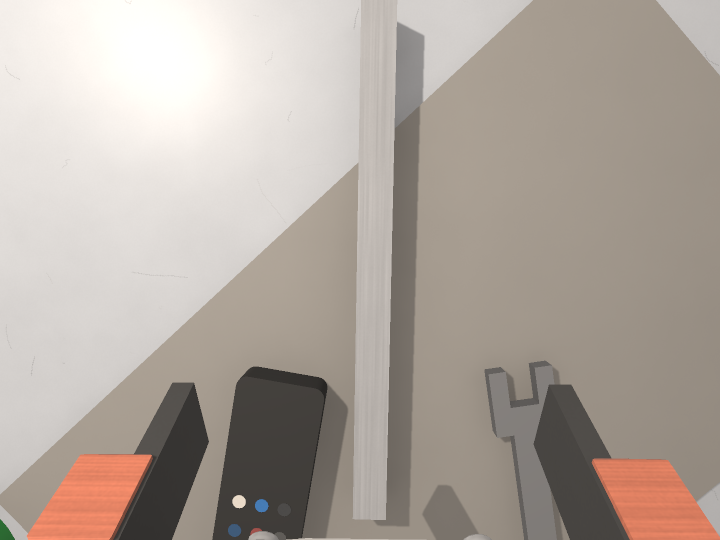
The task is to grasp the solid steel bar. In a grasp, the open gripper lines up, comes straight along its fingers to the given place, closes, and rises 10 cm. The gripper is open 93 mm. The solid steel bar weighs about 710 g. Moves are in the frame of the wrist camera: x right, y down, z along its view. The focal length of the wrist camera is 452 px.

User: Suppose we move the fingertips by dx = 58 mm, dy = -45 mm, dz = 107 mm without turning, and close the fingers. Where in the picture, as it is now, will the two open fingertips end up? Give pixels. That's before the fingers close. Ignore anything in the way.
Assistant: [387, 257] and [569, 257]

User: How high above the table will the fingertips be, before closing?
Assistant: 10 mm

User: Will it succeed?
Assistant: No.

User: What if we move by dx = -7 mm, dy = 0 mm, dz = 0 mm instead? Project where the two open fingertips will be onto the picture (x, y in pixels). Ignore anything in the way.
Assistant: [178, 410] and [515, 413]

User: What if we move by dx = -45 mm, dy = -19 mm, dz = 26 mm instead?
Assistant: [96, 331] and [372, 332]

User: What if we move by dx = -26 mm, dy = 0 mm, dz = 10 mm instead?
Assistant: [126, 400] and [437, 402]

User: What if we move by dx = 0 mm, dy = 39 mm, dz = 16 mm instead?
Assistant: [220, 519] and [519, 522]

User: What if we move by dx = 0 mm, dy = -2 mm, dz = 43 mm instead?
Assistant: [242, 369] and [493, 371]

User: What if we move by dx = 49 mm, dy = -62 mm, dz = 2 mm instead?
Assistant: [380, 189] and [714, 188]

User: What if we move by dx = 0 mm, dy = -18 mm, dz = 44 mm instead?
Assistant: [243, 326] and [492, 327]

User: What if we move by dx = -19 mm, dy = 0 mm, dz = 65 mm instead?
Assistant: [211, 362] and [432, 363]
